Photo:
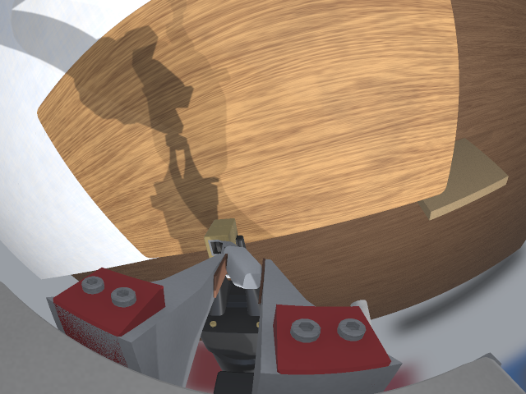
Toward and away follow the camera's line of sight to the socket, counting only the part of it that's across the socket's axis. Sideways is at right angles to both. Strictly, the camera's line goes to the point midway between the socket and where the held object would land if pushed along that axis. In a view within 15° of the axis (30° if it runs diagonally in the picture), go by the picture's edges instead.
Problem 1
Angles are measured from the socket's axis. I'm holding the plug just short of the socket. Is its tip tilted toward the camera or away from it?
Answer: Away from the camera.
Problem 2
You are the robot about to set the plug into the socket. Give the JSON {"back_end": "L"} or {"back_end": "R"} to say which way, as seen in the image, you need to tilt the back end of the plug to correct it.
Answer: {"back_end": "L"}
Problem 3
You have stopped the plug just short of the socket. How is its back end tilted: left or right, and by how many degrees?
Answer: Right, 20°
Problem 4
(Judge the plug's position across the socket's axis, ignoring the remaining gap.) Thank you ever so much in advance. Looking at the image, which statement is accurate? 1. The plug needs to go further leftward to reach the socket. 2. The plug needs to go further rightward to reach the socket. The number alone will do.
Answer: 1
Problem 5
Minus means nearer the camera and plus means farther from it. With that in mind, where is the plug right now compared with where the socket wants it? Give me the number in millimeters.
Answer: -4 mm
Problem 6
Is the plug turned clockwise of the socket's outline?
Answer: Yes.
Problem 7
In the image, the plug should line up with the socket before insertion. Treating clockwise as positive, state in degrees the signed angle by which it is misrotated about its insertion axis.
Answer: +22°
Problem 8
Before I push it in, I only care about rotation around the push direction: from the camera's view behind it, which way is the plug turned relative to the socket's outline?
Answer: Clockwise
